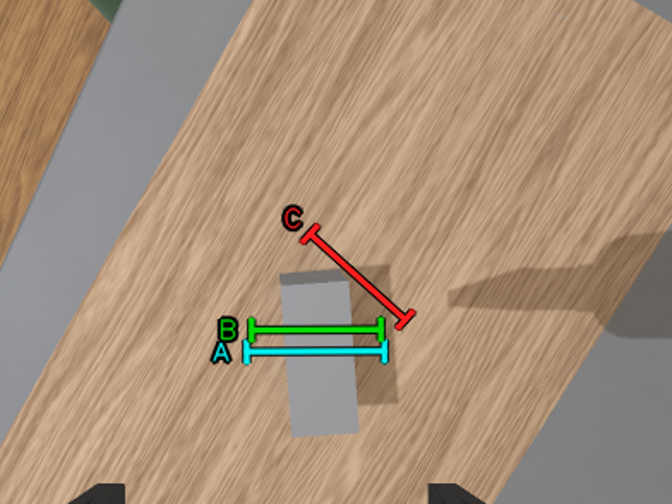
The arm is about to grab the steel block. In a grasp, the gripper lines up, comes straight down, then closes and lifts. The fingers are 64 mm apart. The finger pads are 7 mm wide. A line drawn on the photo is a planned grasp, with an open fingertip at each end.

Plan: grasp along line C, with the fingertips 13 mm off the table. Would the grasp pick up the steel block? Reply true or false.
false
